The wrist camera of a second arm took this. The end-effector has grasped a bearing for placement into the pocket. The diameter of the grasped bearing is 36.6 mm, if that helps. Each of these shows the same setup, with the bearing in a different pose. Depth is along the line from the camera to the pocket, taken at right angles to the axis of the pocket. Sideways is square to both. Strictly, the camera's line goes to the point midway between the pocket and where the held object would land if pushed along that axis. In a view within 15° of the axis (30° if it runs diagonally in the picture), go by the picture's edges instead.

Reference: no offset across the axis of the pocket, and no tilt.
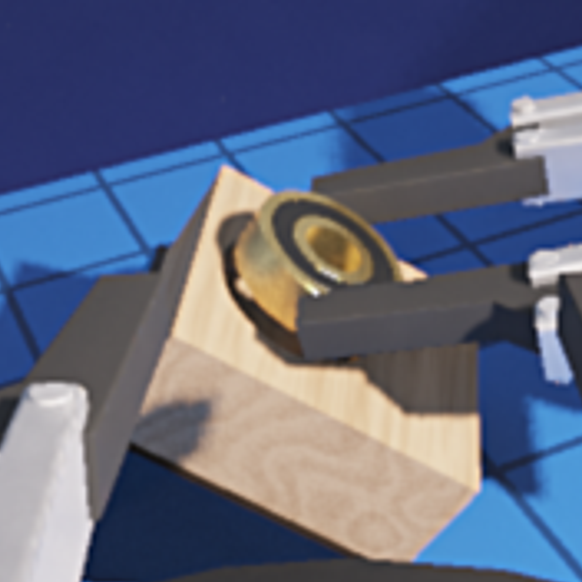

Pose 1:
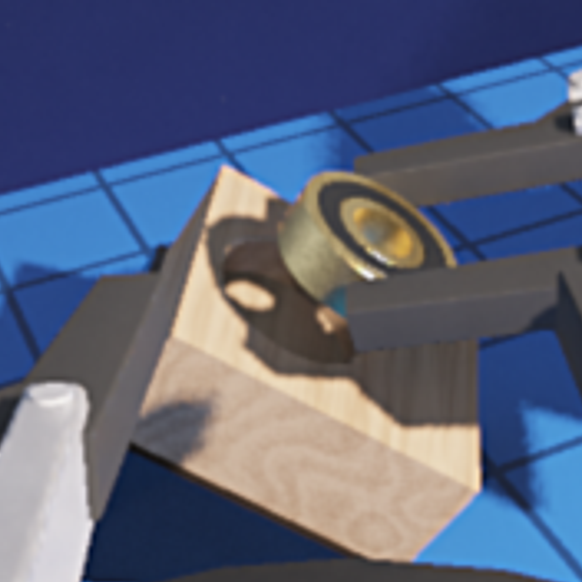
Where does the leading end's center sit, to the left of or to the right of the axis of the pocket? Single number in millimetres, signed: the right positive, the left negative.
6.2
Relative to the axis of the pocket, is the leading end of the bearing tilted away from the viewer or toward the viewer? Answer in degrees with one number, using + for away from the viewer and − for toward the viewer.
-2
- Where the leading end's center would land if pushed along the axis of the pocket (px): (301, 339)
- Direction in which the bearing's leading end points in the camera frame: [-0.50, 0.70, 0.51]
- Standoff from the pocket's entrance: 21.9 mm

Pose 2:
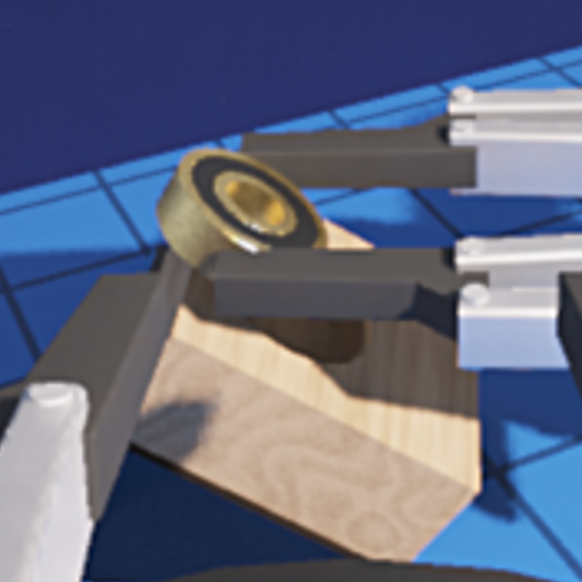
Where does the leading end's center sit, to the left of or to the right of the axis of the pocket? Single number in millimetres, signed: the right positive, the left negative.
-19.2
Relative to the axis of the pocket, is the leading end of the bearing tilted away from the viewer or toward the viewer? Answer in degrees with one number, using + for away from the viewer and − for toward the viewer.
-4
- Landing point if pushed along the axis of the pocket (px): (219, 257)
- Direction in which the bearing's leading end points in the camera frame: [-0.50, 0.72, 0.48]
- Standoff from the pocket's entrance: 5.4 mm

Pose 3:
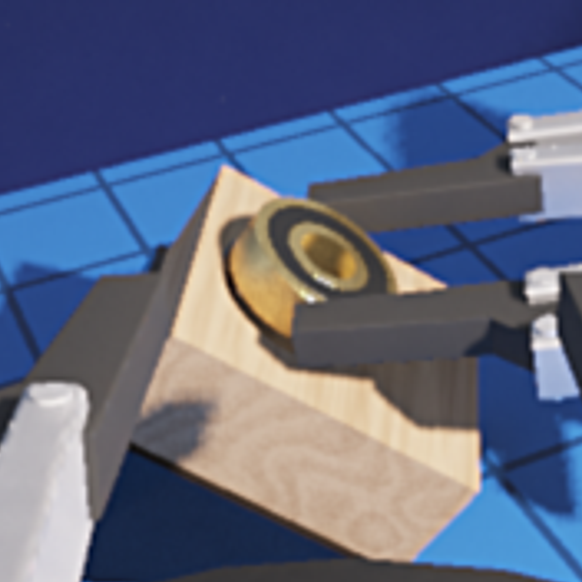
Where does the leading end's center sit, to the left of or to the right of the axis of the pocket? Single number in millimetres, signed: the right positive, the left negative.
-0.1
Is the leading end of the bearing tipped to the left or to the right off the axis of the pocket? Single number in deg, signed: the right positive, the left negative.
-1
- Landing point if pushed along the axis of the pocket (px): (297, 297)
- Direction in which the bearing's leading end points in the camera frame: [-0.50, 0.67, 0.54]
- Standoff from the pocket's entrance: 2.4 mm

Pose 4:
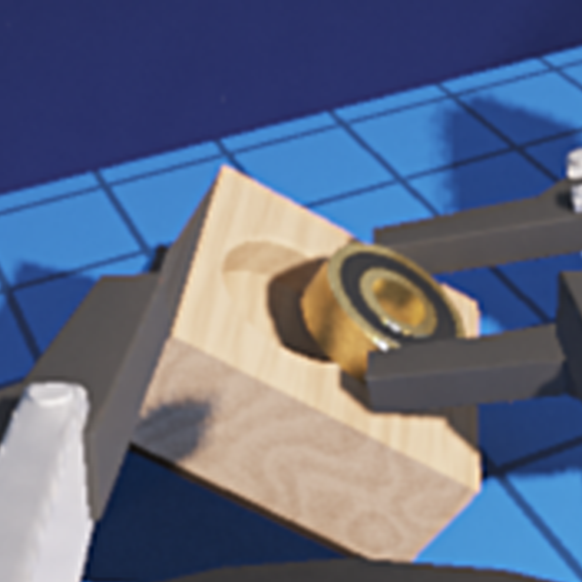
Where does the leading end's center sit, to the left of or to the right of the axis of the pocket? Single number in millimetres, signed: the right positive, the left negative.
18.4
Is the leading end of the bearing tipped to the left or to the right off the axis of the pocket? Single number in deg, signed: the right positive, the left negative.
0
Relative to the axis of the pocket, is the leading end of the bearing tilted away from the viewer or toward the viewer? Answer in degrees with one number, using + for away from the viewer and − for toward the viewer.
0
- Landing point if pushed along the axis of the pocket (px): (372, 334)
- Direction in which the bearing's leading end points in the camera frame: [-0.50, 0.68, 0.54]
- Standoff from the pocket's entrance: 0.2 mm

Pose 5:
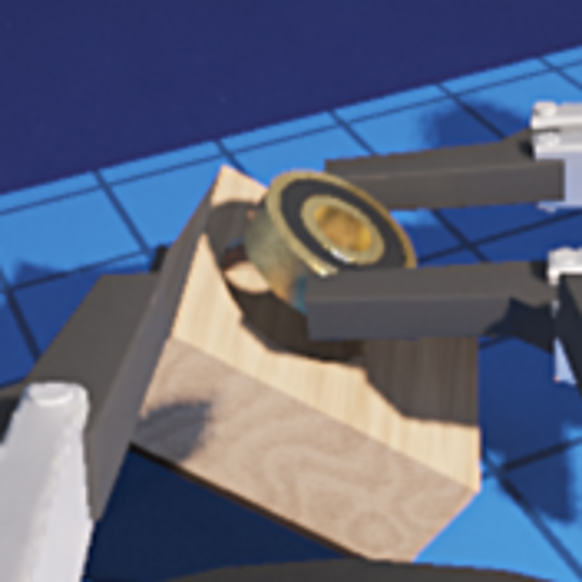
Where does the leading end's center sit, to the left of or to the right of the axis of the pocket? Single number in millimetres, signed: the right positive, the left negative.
-0.8
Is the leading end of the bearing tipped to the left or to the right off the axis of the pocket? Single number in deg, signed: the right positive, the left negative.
1
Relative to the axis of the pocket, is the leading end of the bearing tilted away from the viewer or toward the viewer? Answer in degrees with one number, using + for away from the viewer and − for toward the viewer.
1
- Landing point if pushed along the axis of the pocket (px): (292, 299)
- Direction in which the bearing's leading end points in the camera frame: [-0.47, 0.68, 0.56]
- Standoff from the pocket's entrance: 11.4 mm
